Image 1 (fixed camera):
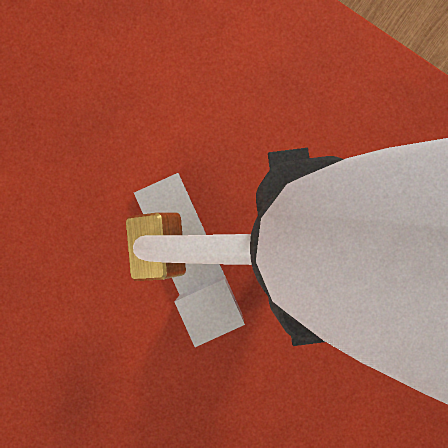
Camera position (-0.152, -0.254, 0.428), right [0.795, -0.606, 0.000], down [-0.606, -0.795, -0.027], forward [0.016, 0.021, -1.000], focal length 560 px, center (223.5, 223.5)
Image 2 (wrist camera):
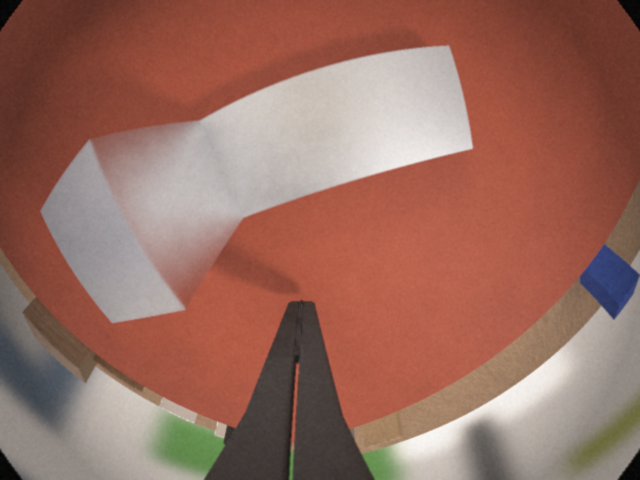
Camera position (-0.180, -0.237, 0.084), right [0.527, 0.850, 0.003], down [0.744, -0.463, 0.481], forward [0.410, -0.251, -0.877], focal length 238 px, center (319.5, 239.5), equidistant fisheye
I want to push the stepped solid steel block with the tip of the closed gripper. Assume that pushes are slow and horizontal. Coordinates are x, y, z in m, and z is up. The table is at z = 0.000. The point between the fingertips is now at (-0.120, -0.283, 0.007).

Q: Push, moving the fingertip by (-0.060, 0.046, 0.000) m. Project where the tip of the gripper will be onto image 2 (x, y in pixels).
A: (318, 121)

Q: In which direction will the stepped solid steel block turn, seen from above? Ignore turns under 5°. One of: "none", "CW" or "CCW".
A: CCW

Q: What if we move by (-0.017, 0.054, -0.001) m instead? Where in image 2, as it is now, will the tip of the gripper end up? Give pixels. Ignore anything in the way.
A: (398, 214)

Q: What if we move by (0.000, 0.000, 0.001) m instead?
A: (302, 306)

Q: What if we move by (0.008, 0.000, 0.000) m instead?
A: (312, 315)

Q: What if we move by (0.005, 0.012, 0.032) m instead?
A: (333, 362)
